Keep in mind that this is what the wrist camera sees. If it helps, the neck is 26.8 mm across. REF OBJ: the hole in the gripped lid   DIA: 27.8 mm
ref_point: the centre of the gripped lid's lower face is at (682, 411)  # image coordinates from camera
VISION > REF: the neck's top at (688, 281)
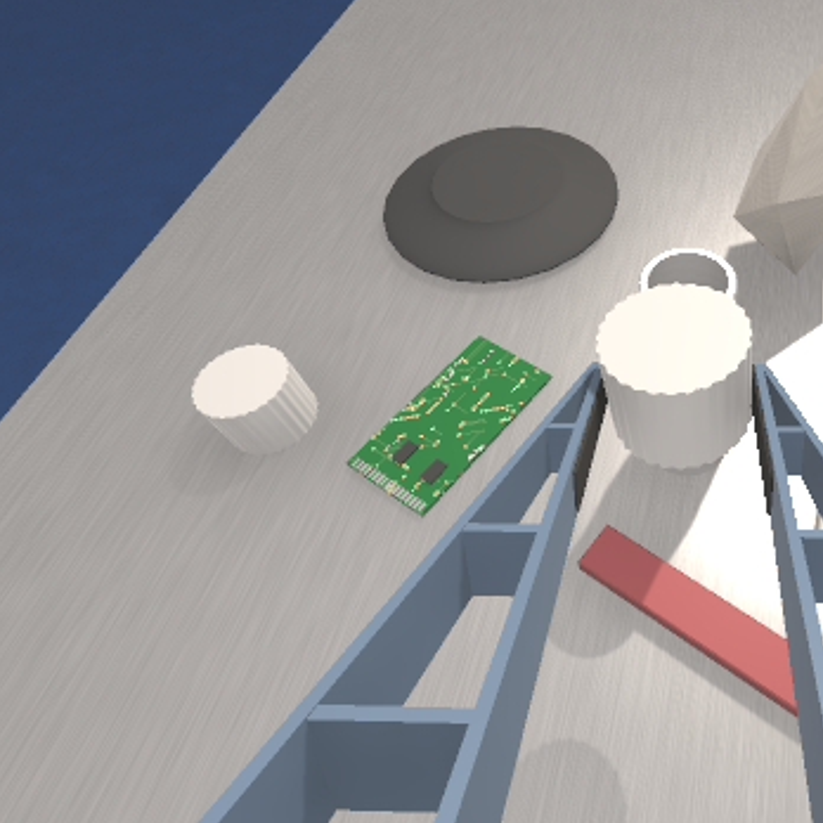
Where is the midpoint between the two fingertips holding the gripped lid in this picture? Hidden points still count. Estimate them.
(679, 379)

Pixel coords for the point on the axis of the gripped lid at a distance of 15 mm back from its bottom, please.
(677, 366)

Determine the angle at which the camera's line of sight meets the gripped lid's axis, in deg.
39°

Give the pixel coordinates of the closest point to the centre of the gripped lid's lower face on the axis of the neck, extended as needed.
(688, 269)

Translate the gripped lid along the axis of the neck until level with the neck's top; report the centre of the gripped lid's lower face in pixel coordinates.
(682, 421)

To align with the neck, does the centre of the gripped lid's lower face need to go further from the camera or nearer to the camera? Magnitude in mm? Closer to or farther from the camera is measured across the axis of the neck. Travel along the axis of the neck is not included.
further, 44.5 mm

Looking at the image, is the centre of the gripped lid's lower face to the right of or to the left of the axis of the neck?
left

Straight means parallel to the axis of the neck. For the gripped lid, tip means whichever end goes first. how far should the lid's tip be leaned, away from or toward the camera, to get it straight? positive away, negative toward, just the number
+6°

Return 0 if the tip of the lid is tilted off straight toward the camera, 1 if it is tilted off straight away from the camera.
0

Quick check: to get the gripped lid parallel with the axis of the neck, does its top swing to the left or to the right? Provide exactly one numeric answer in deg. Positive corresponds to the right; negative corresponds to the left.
4

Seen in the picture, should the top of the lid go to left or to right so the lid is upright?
right
